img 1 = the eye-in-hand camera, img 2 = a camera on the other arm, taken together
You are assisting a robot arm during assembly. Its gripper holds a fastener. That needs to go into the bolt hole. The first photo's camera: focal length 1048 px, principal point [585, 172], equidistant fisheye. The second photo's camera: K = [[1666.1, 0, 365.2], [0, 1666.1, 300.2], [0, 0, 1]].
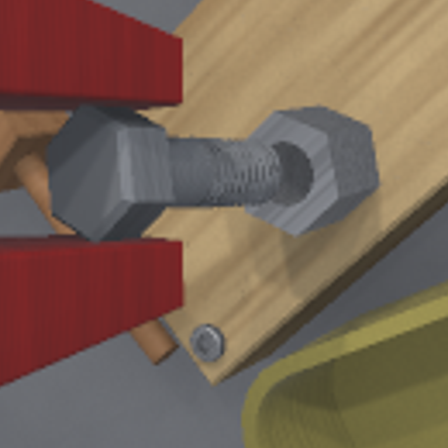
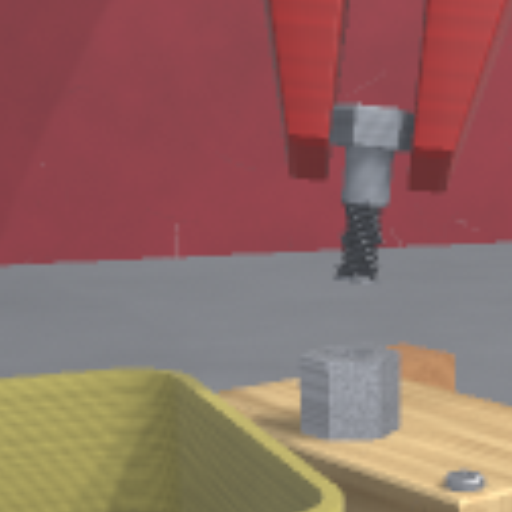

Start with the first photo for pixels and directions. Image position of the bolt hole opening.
[285, 174]

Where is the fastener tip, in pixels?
[256, 172]

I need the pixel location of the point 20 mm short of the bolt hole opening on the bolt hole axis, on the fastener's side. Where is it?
[200, 194]

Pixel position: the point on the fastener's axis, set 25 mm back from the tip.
[105, 173]

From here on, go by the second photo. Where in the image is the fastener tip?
[357, 281]

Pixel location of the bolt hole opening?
[349, 353]

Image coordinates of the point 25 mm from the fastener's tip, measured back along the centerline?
[372, 128]

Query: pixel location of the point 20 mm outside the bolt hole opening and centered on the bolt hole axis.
[346, 233]

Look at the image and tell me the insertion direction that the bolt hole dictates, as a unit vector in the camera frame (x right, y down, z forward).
[0.02, 0.99, 0.16]

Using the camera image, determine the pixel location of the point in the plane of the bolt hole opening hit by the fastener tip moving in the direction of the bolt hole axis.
[358, 356]

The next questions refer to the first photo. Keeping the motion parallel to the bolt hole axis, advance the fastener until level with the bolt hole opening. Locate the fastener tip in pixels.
[306, 161]

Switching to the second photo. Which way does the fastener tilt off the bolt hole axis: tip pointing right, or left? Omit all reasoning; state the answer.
Left

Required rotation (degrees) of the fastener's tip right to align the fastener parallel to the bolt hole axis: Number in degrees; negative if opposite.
7

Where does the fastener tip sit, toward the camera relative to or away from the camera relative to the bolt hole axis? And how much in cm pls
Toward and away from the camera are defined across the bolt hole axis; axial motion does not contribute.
Toward, 0.34 cm

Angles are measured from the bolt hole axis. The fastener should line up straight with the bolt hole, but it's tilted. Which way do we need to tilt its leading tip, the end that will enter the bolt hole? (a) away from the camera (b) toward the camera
a

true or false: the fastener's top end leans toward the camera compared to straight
false

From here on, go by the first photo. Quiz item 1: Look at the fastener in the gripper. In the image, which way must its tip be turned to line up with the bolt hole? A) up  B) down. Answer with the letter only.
A

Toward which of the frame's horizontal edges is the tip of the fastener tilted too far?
Toward the bottom edge
